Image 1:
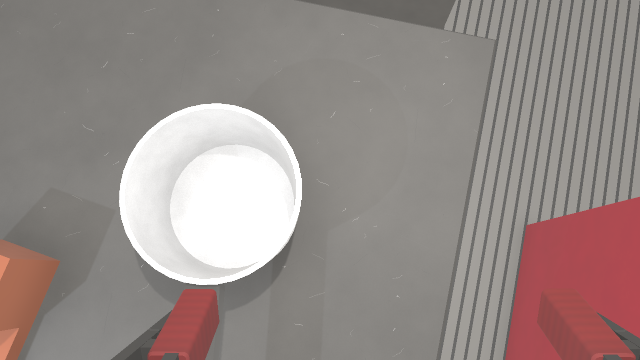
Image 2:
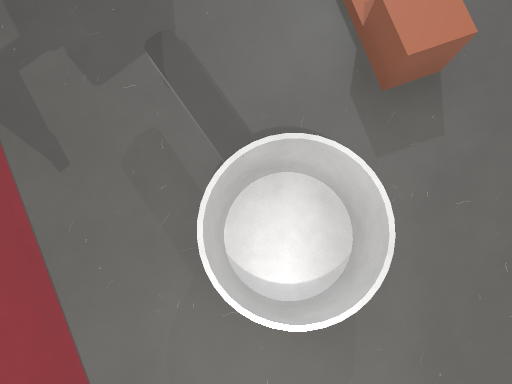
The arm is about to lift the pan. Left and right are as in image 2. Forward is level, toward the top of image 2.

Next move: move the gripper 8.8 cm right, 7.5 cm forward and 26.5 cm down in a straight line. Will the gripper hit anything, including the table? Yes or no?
Yes
